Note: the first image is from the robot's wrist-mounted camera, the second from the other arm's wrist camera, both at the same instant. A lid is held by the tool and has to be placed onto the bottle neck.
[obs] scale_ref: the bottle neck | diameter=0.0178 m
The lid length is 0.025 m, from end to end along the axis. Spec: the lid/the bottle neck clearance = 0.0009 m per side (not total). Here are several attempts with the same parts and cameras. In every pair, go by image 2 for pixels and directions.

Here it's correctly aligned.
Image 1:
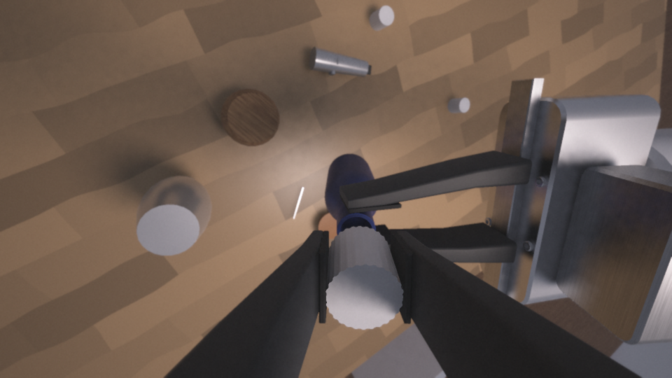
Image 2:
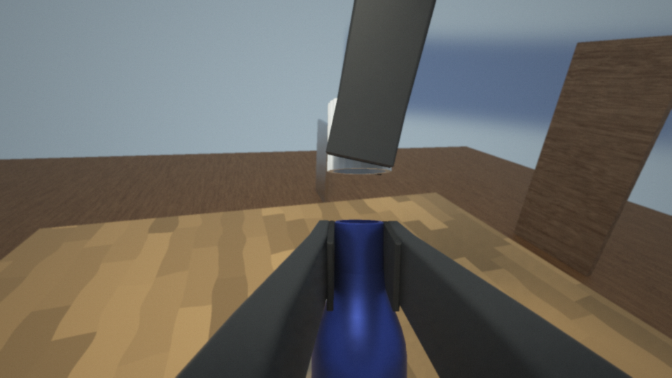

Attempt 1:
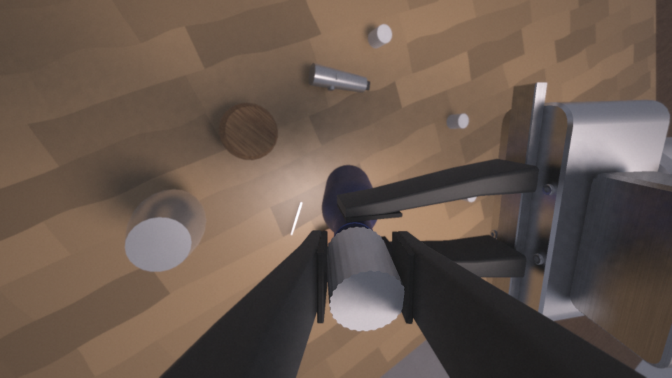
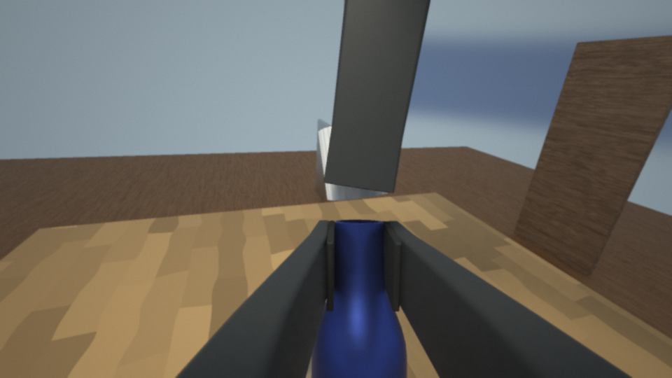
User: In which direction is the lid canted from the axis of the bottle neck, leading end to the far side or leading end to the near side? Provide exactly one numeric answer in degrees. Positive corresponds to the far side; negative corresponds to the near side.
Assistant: 6

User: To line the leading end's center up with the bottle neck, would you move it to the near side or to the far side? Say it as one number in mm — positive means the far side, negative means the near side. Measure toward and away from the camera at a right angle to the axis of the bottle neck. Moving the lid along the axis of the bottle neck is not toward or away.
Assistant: 0
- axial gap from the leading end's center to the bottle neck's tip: 10 mm

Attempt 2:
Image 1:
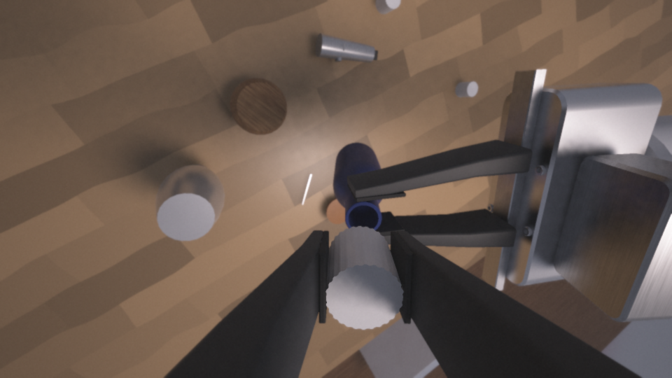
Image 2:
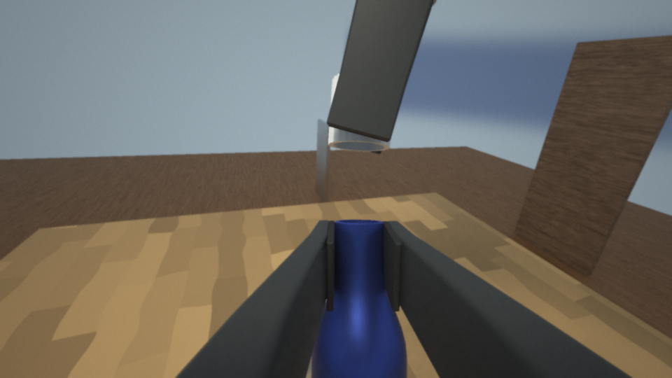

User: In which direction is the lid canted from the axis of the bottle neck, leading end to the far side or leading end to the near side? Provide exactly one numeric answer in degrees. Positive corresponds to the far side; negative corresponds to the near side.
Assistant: 1

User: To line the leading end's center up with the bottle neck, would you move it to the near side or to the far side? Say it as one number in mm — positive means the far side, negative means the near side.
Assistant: -3
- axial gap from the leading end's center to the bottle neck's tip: 28 mm

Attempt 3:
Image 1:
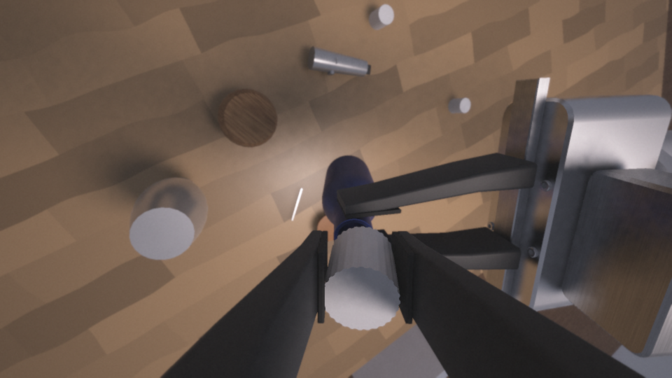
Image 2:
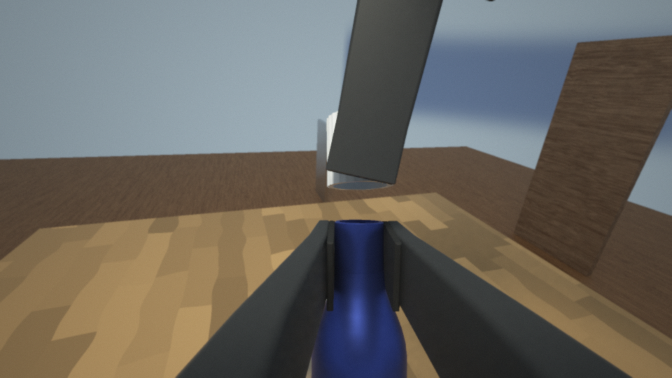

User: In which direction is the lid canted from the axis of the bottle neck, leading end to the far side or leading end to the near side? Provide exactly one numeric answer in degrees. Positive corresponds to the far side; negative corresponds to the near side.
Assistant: -5

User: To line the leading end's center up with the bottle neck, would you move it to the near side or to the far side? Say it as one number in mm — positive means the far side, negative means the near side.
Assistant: 2
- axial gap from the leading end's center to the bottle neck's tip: 13 mm

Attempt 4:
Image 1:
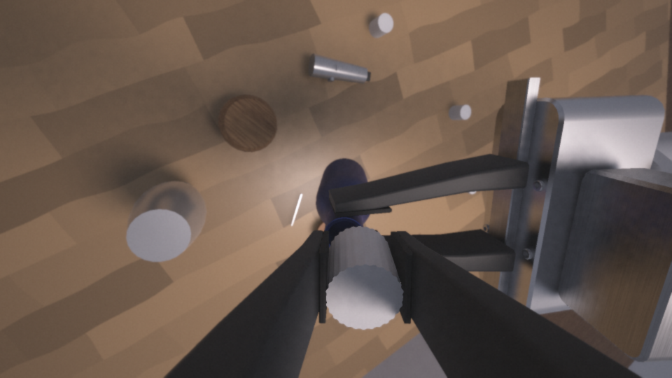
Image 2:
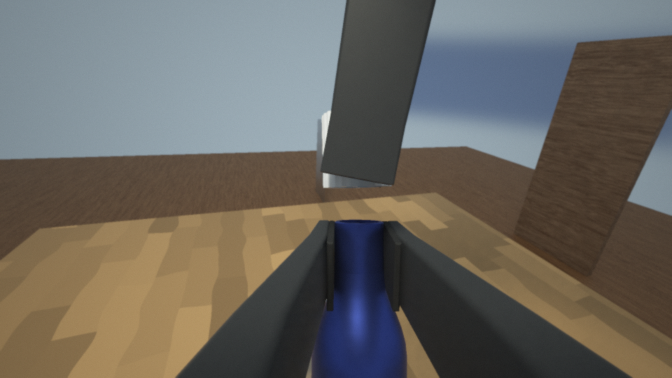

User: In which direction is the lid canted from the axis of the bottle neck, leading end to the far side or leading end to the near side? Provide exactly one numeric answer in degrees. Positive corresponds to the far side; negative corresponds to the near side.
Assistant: 1

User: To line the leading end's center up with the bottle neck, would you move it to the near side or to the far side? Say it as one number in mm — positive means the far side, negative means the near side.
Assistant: 6
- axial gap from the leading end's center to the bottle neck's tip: 12 mm
